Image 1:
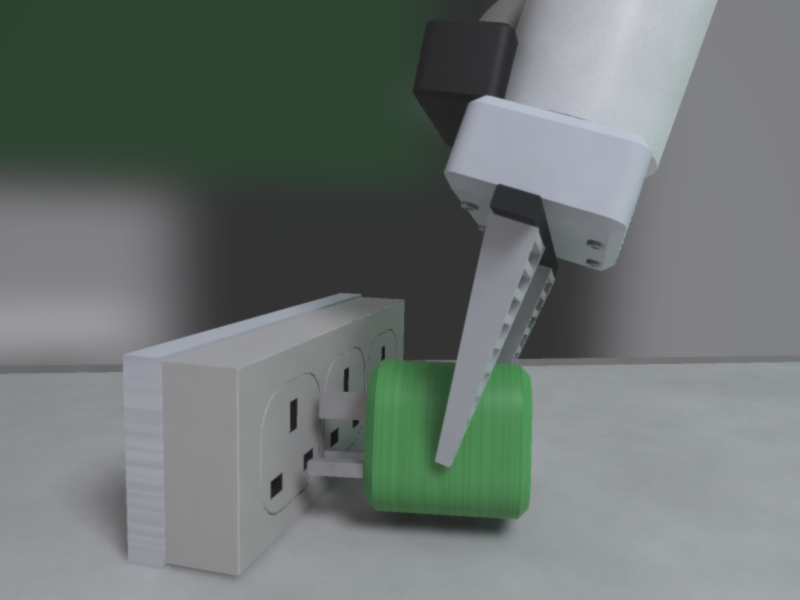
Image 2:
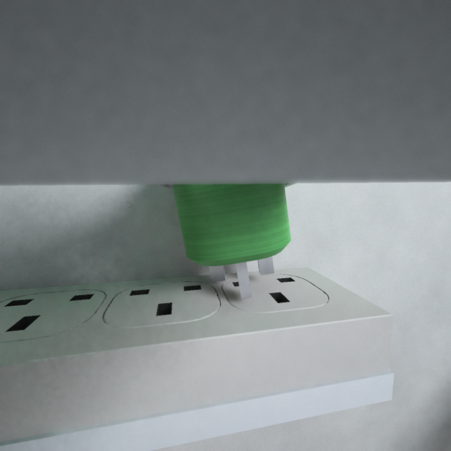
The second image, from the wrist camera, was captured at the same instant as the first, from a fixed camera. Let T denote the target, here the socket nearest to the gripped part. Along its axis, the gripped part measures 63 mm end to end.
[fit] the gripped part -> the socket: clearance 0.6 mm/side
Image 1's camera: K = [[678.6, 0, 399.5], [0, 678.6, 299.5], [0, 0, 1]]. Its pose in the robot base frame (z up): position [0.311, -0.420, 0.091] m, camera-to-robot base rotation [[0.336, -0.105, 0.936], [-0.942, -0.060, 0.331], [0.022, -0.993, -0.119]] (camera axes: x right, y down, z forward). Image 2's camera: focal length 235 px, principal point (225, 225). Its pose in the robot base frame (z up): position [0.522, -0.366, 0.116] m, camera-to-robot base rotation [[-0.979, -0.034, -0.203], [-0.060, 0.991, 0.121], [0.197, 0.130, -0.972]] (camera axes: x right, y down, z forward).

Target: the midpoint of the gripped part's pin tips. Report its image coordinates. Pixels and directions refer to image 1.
(318, 429)
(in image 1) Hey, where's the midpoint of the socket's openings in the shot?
(293, 440)
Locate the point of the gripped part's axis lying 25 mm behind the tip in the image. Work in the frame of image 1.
(399, 433)
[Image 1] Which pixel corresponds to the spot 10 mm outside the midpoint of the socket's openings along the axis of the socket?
(325, 444)
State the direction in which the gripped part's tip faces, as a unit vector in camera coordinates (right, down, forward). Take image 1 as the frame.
[-0.99, -0.03, 0.11]
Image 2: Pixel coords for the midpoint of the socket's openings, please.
(271, 289)
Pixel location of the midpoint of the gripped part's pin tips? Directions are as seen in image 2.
(244, 285)
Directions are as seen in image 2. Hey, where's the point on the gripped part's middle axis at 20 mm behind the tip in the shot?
(236, 239)
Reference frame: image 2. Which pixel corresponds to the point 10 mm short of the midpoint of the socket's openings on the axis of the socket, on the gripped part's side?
(272, 267)
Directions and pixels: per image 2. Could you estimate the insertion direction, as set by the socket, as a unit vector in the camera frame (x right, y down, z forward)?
[0.01, 0.99, 0.13]
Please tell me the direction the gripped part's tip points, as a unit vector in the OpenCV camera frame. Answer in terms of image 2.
[0.17, 0.97, 0.17]
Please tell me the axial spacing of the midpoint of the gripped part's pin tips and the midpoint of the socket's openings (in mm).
2.9
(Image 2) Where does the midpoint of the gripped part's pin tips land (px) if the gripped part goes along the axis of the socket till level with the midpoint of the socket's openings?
(244, 292)
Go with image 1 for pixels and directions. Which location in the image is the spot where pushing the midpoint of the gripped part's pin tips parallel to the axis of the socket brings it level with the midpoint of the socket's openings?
(310, 428)
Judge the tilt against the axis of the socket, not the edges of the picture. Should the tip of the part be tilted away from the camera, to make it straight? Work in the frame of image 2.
No
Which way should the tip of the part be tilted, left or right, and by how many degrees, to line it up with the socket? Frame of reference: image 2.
Left, 9 degrees
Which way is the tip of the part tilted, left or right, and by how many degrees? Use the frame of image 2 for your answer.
Right, 9 degrees
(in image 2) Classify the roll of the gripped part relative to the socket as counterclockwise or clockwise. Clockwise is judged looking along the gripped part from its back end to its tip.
Clockwise
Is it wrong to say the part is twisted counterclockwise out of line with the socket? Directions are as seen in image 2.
Yes
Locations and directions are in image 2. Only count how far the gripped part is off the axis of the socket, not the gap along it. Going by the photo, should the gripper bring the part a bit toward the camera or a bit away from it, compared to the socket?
A bit away from the camera, 4.1 mm.
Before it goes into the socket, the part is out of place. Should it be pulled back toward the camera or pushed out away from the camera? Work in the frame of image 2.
Pushed out
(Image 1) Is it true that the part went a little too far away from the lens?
Yes
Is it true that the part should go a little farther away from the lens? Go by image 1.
No
